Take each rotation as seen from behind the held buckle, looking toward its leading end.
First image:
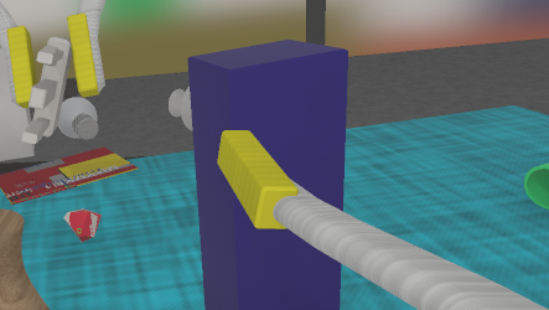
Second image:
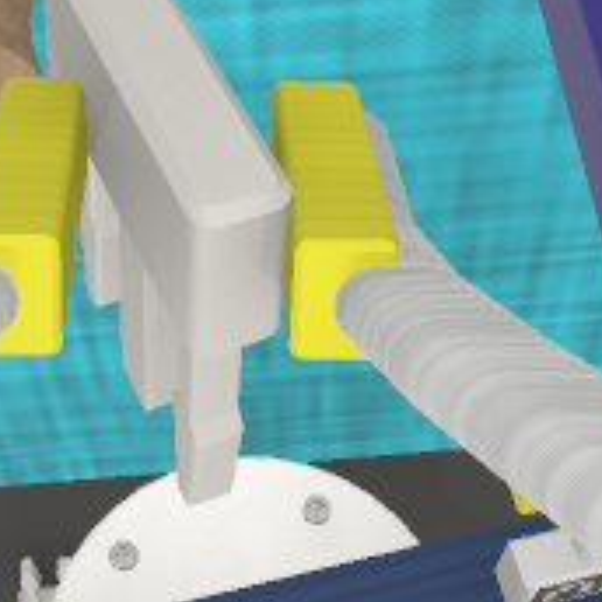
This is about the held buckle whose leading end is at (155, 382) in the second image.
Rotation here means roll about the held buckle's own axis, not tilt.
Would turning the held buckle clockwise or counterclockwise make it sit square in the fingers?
Clockwise
